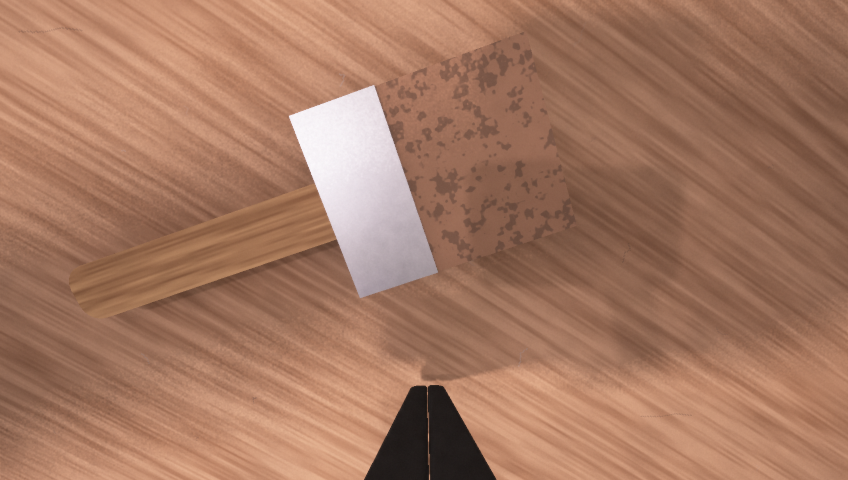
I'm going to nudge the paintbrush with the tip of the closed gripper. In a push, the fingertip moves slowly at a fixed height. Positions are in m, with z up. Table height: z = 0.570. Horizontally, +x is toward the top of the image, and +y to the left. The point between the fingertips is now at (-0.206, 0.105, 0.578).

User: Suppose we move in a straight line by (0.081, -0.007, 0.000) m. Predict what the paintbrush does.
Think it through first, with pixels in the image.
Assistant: The push goes from (427, 391) to (450, 154).
In the image, it goes mostly up.
The center of mass is at (359, 200).
The push's line passes right of the center of mass.
Pushing up, right of the center of mass, turns it counterclockwise.
Answer: It slides, and turns counterclockwise by about 25° (seen from above).
